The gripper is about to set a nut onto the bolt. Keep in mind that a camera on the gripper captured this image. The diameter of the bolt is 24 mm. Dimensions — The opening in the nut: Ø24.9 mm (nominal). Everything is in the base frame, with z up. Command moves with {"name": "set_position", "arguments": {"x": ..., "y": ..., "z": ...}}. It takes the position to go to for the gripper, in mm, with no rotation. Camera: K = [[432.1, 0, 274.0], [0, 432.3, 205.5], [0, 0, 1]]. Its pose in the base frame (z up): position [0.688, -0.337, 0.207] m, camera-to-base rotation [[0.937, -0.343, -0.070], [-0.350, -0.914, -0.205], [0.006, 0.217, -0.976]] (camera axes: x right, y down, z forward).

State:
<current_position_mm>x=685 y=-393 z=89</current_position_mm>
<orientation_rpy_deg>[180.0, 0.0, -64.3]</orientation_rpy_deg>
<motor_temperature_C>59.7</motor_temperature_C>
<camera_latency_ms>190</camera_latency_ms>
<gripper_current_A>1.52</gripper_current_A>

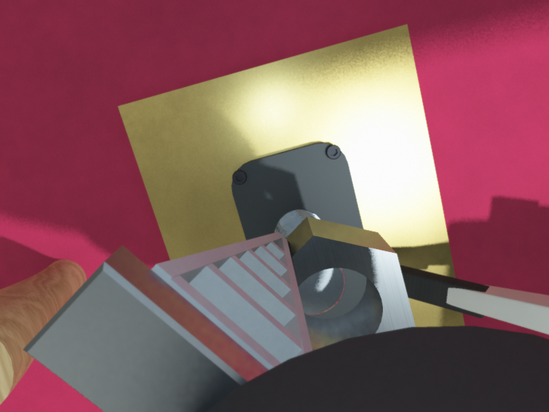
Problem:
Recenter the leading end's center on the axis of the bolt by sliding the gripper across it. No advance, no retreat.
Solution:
{"name": "set_position", "arguments": {"x": 680, "y": -395, "z": 89}}

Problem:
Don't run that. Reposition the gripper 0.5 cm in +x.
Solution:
{"name": "set_position", "arguments": {"x": 690, "y": -393, "z": 89}}
